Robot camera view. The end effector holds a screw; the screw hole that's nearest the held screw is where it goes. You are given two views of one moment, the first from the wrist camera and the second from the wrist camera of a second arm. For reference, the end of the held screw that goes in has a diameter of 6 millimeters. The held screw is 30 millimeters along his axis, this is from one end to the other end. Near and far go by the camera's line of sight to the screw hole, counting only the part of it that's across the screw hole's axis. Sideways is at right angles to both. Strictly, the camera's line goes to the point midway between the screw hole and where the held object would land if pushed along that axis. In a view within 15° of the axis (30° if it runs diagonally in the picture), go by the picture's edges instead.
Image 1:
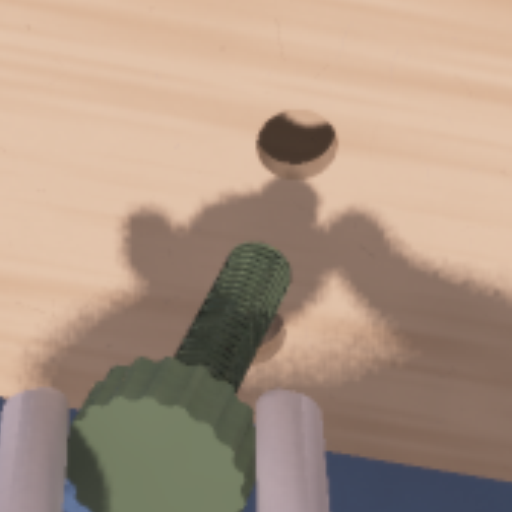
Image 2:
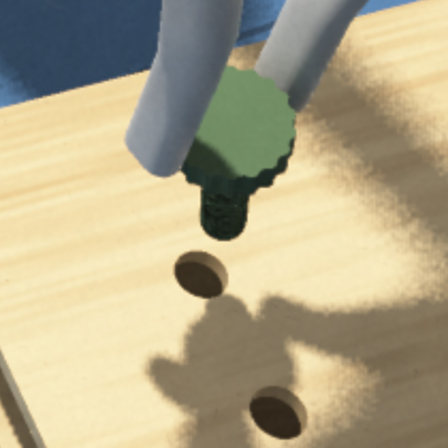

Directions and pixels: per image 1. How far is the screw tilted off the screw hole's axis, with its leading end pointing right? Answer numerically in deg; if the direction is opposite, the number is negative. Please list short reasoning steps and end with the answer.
Leading end at (259, 269)
20 mm back along its center line: (191, 402)
If it were straight, that would be at (266, 408)
The difference has a component of 74.6 px left
At about 12.85 px/mm, that's 74.6 / 12.85 = 5.8 mm
Its tail end leans asin(5.8 / 20) = 17° that way, so its leading end points right
So: 17
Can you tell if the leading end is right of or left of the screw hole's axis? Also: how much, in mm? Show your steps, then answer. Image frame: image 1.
Leading end at (259, 269), screw hole at (296, 145)
Gap along the axis ≈ 19.2 mm
Pushed straight in, it lands at (254, 158)
Its miss has a component of 43.0 px left
Scale that way ≈ 10.77 px/mm
Offset = 43.0 / 10.77 = 4.0 mm
So: Left, 4.0 mm
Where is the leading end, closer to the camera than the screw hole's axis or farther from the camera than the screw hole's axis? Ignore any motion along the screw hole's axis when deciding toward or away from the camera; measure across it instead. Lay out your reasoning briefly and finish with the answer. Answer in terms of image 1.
Image 1: leading end at (259, 269), screw hole at (296, 145)
Image 2: leading end at (222, 220), screw hole at (201, 274)
Let g be the gap along the axis, d the offset away from image 1's camera, and s the offset to the right in image 1
s ≈ -4.0 mm
In image 1 it looks 10.4 mm out along the axis: 0.49 g + 0.87 d + 0.02 s = 10.4
In image 2 it looks 7.4 mm out along the axis: 0.56 g - 0.34 d + 0.75 s = 7.4
Solving: g = 19.3 mm, d = 1.2 mm
So: Farther
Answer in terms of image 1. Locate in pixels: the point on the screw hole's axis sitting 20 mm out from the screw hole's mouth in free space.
(306, 260)
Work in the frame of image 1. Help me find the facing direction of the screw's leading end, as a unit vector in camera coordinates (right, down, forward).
[0.30, -0.49, 0.82]
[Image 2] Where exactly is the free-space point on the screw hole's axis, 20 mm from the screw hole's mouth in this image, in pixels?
(240, 197)
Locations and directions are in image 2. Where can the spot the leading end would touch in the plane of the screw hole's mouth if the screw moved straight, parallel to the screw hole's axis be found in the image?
(185, 294)
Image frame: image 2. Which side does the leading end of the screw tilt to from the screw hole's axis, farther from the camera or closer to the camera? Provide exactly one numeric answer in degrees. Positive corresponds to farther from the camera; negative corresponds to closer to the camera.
15
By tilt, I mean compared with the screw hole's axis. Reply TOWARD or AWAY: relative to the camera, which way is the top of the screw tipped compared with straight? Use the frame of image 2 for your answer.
TOWARD
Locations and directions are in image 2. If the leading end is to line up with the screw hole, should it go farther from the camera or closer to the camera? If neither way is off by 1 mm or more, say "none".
Farther
